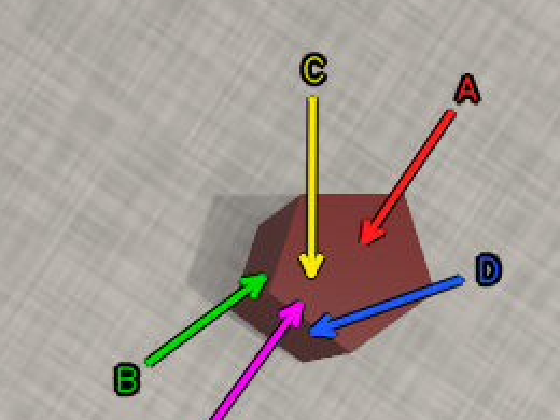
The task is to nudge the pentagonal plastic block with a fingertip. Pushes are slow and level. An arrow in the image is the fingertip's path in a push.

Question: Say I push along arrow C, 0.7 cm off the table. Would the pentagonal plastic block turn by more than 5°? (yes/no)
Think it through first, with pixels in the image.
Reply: The push goes from [312, 99] to [311, 274].
In the image, it goes mostly down.
The center of mass is at [325, 276]. Projected to the push's height, it's at [311, 283].
The push's line passes through the center of mass.
Pushing down, through the center of mass, slides it with almost no turn.
Answer: no
